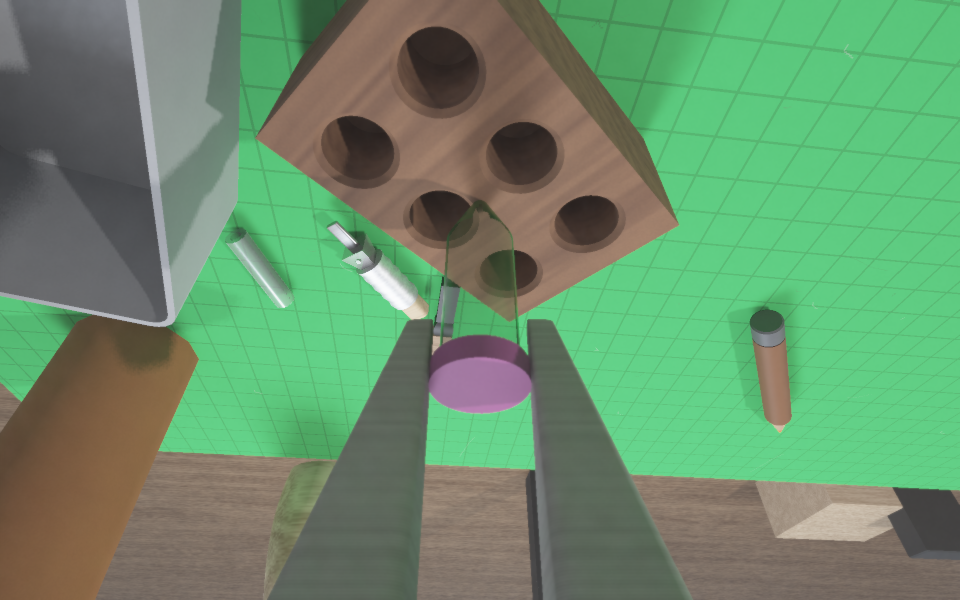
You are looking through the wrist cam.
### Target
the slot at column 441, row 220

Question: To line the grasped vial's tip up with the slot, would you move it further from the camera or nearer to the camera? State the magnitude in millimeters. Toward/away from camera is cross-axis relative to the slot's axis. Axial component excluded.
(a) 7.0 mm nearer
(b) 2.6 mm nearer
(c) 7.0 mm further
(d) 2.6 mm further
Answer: c
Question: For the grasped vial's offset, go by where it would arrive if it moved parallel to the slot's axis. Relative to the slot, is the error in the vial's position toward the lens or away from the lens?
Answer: Toward the lens
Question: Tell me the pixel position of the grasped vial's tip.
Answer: [479, 206]
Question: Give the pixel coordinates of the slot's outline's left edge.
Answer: [408, 219]
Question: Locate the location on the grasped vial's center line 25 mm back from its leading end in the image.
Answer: [479, 257]
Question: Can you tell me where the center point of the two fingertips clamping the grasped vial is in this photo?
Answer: [479, 323]
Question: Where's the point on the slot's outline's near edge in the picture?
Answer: [441, 194]
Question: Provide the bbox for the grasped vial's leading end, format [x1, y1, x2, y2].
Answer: [472, 200, 487, 212]
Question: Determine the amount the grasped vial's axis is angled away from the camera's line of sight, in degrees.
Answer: 37°
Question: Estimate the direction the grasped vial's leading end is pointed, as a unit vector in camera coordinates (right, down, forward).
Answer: [0.00, -0.74, 0.67]
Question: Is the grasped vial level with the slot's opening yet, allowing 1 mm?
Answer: Yes
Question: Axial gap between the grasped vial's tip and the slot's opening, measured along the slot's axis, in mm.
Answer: 0.1 mm
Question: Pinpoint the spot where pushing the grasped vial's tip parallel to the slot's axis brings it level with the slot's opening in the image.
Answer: [479, 206]
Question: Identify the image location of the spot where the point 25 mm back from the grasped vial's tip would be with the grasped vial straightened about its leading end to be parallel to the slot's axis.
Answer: [479, 257]
